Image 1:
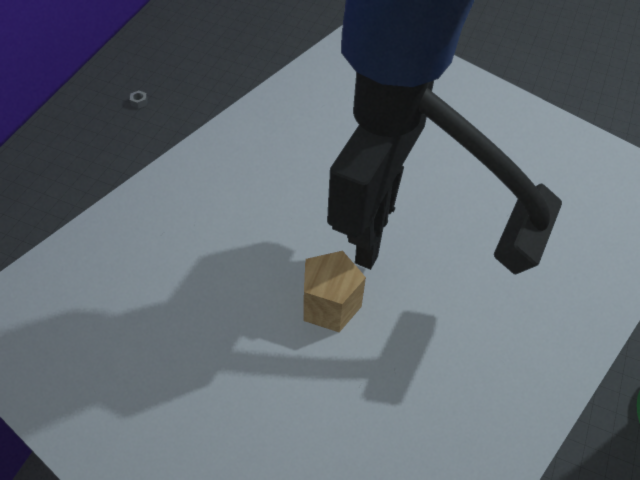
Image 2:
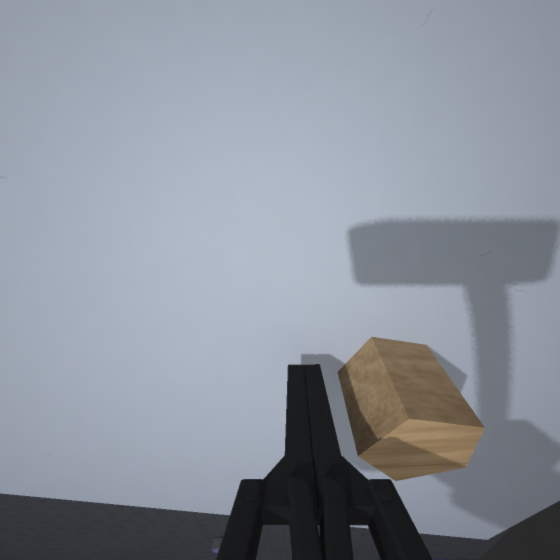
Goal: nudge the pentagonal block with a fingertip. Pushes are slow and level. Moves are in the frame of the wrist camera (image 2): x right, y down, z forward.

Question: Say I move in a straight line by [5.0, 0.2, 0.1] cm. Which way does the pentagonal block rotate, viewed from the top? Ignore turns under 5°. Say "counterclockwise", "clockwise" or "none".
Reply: clockwise
